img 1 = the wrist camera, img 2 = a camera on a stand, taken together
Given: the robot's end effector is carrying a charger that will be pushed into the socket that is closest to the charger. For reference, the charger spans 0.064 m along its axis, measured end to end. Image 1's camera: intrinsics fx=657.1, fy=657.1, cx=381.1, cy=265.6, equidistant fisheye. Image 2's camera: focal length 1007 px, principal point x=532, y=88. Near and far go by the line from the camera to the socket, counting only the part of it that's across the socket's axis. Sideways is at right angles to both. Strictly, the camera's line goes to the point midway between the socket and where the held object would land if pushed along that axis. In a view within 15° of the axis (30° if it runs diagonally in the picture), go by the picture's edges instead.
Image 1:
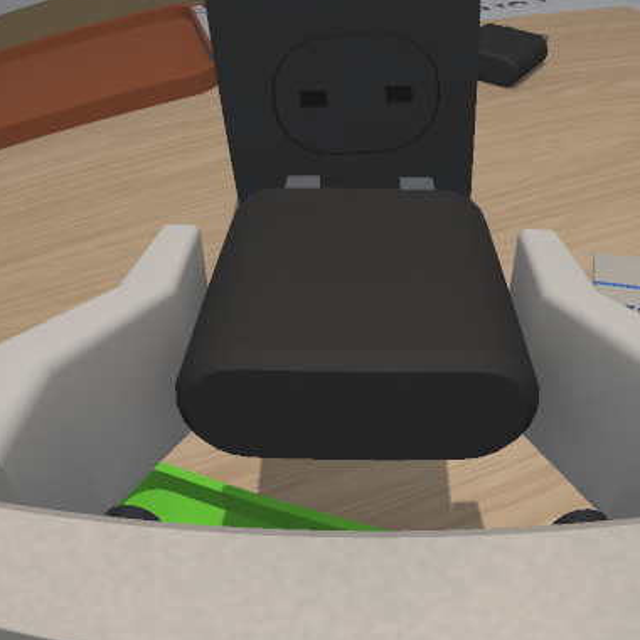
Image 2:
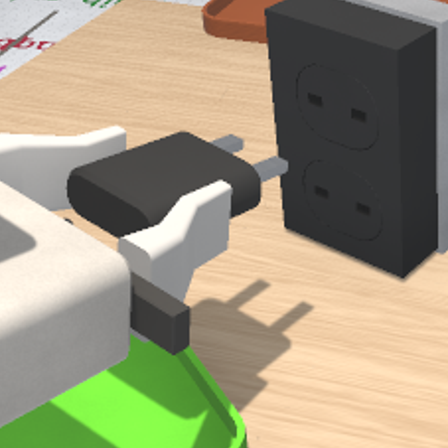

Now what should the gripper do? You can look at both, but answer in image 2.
Tilt the charger's tail end 7° down in the image and 4° farther from the camera, pivoting on its tip. Turn it 4° counterclockwise, as seen from its tail end. Shift the charger 0.7 mm down in the image and 0.6 mm farther from the camera. Then push it straight in.
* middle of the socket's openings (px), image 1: x=356, y=96
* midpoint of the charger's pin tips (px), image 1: x=360, y=184
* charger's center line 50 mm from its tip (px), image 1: x=357, y=345
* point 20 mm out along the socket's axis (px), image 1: x=357, y=134
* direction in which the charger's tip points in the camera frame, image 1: [-0.02, -0.53, 0.85]
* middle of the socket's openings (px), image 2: x=336, y=107
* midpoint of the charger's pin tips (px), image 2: x=260, y=152
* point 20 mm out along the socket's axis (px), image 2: x=302, y=129
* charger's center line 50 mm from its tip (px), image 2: x=144, y=198
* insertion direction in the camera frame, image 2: [0.51, -0.38, 0.77]
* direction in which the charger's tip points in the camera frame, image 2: [0.52, -0.24, 0.82]
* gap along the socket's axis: 42.1 mm
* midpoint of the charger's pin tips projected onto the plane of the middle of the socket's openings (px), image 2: x=336, y=105
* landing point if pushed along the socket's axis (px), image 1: x=355, y=93
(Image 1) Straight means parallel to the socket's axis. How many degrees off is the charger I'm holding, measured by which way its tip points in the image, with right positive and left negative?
2°
